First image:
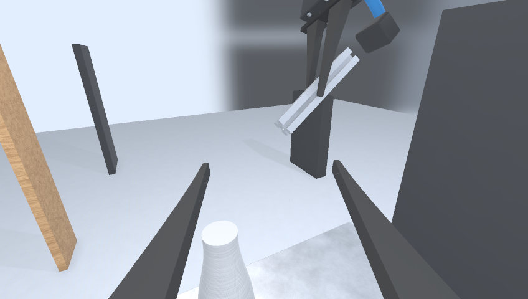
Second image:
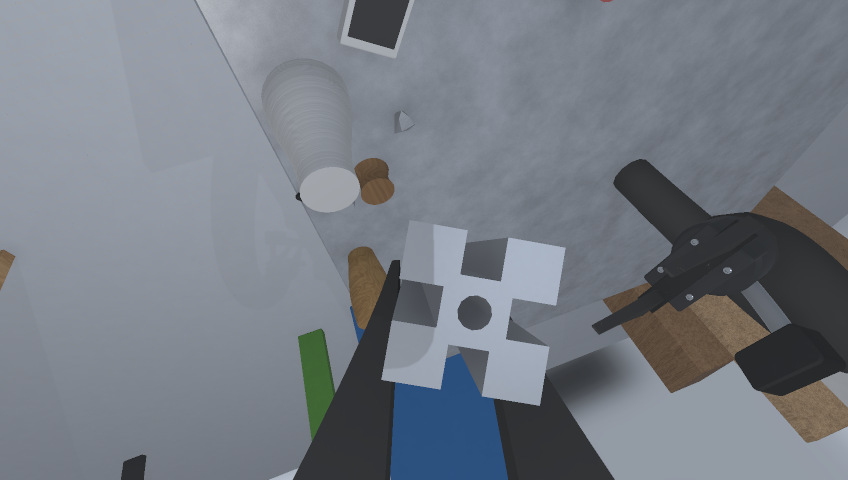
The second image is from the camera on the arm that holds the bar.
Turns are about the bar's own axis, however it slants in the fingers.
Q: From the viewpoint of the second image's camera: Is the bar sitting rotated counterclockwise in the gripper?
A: no
